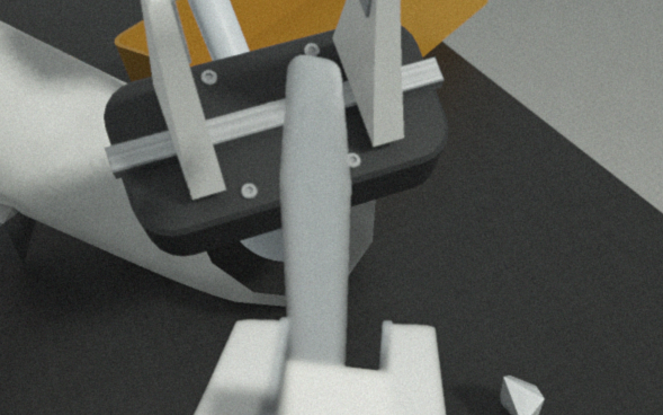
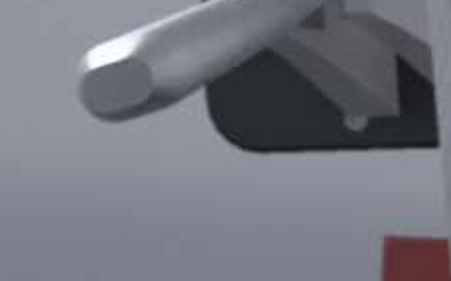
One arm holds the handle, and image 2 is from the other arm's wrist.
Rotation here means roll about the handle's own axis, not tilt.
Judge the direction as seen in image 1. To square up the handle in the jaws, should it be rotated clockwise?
no
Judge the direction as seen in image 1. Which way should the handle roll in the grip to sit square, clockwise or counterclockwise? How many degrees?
13° counterclockwise
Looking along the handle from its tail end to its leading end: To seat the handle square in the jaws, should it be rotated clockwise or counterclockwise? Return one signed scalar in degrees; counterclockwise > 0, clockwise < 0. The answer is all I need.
13
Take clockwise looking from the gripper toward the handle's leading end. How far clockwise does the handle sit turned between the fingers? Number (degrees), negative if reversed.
13
